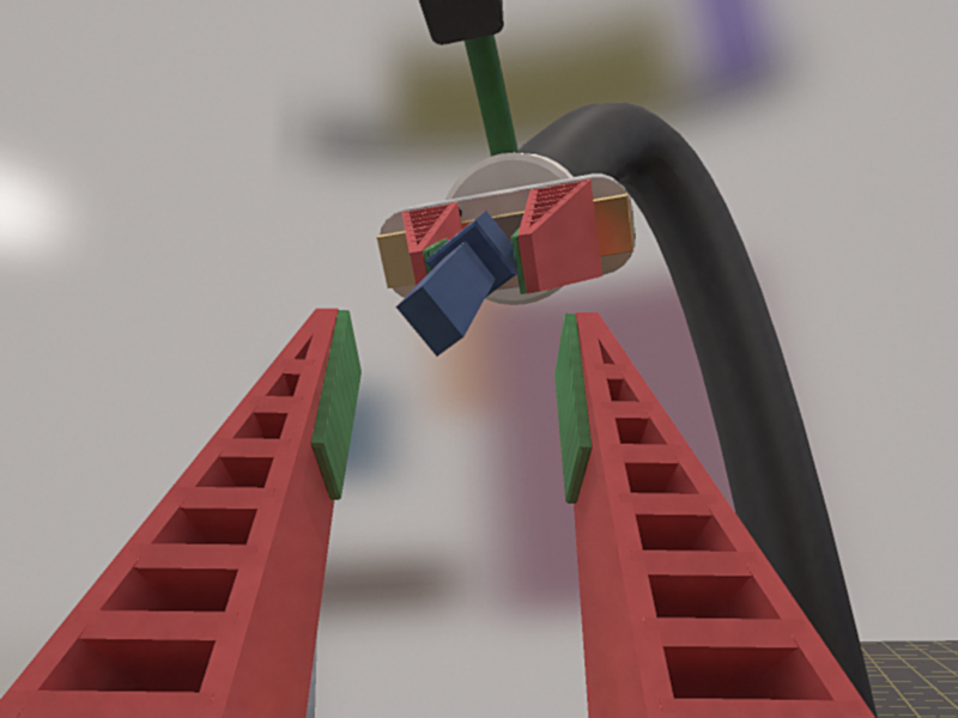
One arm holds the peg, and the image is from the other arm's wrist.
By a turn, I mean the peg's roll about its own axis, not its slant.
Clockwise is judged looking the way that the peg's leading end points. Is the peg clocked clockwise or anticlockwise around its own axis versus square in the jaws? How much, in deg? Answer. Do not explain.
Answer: Clockwise, 28°

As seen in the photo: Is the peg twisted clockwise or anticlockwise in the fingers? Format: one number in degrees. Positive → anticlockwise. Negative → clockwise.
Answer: 28
